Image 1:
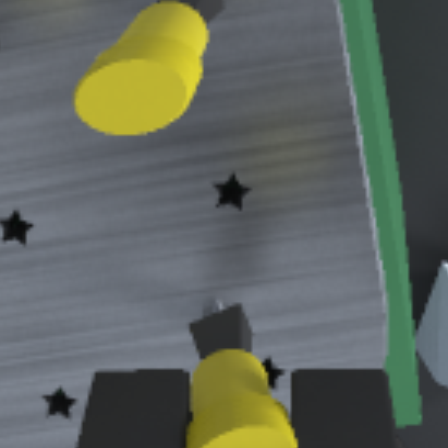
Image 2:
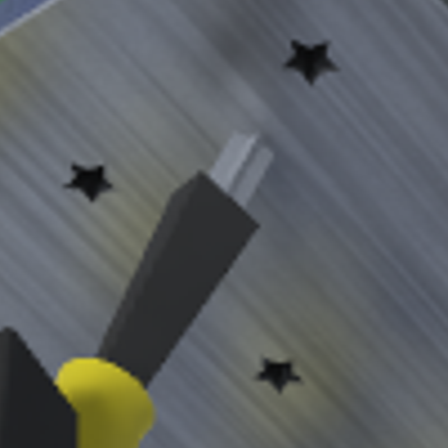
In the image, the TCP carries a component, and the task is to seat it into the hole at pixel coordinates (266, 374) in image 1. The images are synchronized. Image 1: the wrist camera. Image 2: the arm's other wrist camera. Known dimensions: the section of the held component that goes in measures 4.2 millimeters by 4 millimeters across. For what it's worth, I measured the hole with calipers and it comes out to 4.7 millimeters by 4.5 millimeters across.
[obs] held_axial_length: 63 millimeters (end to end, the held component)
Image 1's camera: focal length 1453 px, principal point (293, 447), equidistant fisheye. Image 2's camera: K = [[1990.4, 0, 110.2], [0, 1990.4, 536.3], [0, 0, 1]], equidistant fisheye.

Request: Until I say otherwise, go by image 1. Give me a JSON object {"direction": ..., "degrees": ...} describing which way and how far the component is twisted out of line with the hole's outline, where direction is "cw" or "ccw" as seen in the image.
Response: {"direction": "ccw", "degrees": 12}
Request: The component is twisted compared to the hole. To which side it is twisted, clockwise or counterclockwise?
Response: Counterclockwise
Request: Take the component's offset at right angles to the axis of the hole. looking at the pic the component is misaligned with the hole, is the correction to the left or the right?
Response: to the right
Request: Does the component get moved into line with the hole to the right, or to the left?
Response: right
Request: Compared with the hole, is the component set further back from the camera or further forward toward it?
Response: Further forward
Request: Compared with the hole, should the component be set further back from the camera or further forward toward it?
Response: Further back
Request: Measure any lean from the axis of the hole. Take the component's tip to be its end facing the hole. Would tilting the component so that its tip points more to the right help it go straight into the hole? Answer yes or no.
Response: yes
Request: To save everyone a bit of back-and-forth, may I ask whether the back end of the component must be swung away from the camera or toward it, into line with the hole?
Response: Away
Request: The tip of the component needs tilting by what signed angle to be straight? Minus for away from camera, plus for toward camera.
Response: +10°
